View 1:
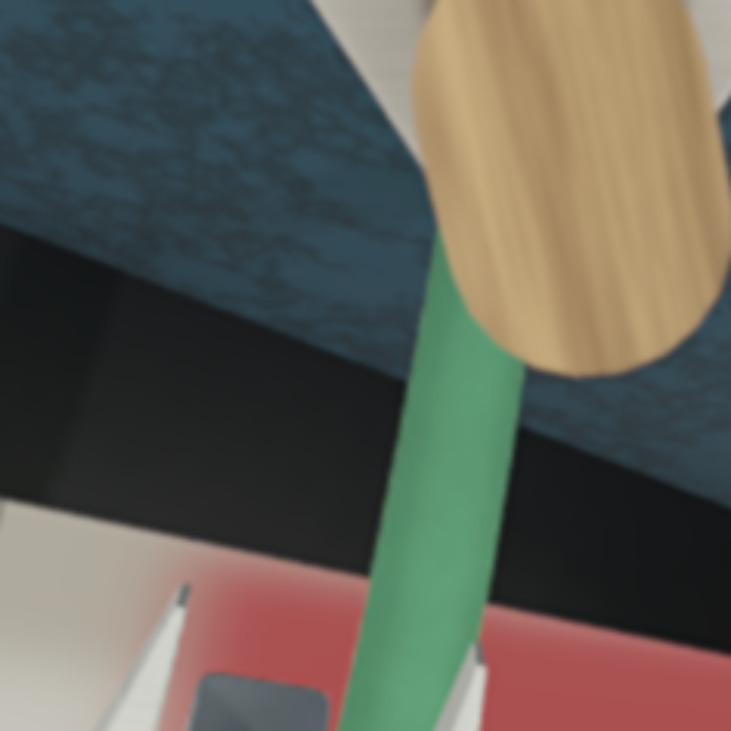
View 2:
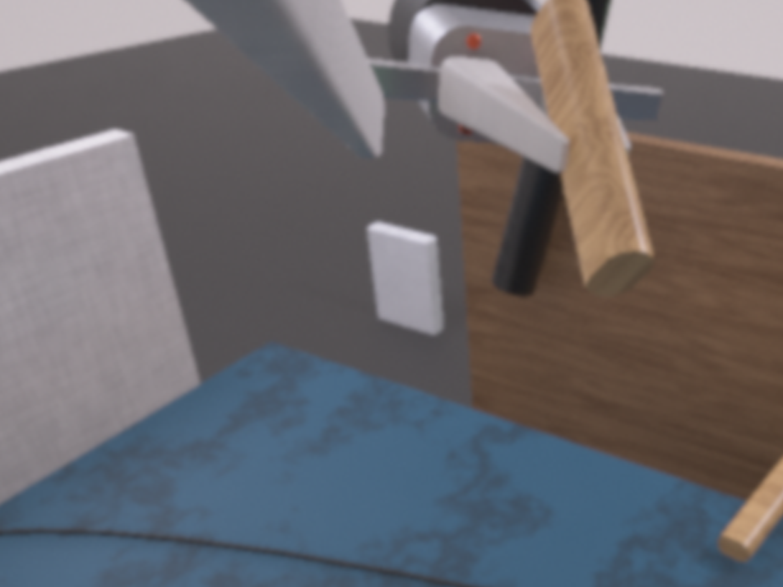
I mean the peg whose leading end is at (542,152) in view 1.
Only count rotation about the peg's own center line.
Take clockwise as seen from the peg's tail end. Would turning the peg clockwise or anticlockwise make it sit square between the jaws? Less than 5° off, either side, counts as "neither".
clockwise

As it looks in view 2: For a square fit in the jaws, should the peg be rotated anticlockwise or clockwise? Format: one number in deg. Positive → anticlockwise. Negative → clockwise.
14

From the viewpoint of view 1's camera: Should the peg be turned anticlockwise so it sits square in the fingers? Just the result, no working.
no
